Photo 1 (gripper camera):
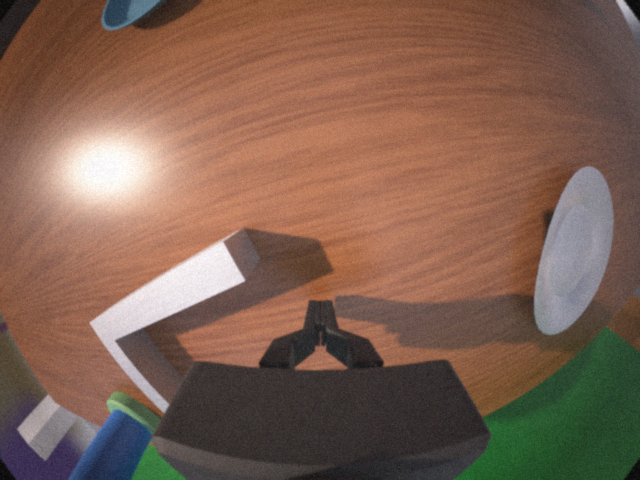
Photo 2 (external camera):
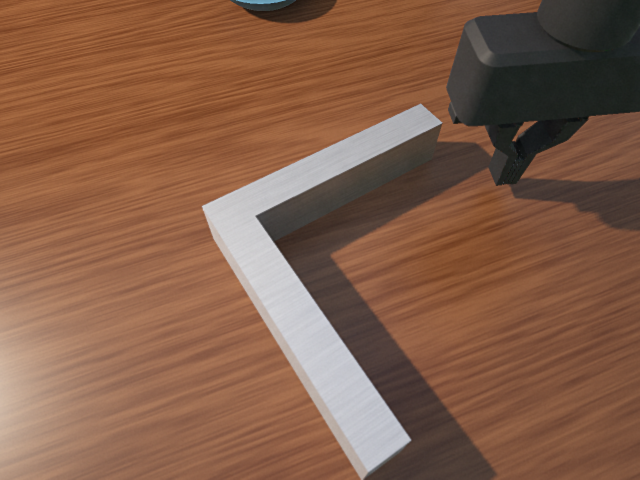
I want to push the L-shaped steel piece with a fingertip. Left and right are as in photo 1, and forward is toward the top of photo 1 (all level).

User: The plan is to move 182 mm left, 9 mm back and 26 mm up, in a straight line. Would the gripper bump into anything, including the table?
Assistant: Yes

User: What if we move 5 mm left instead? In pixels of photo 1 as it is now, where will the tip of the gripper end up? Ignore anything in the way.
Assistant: (312, 311)

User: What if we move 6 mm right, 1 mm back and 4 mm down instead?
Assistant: (330, 309)

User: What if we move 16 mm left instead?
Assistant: (292, 311)

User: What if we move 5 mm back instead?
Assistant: (320, 319)

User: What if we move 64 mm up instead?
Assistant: (321, 398)
